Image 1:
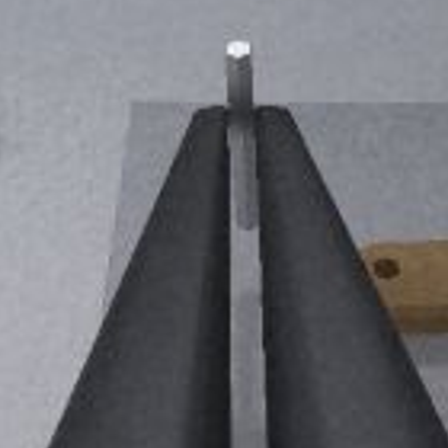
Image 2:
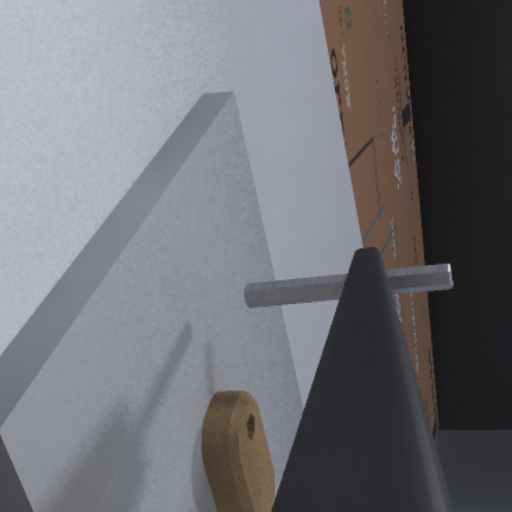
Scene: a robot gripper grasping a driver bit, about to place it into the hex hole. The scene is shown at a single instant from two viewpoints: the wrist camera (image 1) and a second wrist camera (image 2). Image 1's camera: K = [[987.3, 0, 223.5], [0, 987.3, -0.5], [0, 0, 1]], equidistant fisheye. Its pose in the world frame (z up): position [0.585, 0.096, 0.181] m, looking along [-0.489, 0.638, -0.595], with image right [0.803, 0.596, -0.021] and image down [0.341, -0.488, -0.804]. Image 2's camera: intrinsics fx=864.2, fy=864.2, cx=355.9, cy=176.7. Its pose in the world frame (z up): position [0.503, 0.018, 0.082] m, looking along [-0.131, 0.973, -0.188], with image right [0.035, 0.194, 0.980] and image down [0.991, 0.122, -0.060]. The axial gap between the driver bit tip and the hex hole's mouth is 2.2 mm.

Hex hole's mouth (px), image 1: (386, 268)
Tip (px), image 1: (247, 223)
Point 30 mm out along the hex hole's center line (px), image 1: (401, 169)
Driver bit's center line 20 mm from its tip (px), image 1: (243, 154)
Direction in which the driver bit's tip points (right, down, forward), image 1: [0.05, 0.83, 0.55]
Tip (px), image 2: (247, 296)
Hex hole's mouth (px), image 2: (251, 426)
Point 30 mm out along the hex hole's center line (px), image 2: (378, 426)
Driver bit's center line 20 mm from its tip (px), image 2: (333, 287)
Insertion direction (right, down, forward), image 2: [-0.98, 0.06, 0.19]
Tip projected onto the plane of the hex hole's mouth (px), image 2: (237, 296)
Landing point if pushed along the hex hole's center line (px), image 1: (247, 229)

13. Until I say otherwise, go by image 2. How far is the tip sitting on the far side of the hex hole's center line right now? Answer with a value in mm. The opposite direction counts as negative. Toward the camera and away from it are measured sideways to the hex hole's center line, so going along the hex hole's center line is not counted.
-10

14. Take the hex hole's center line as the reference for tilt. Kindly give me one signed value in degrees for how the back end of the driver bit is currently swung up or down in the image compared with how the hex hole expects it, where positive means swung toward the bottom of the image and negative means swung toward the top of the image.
-4°

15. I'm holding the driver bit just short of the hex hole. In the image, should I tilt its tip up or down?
Up

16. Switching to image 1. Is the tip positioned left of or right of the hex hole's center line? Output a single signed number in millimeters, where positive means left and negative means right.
30
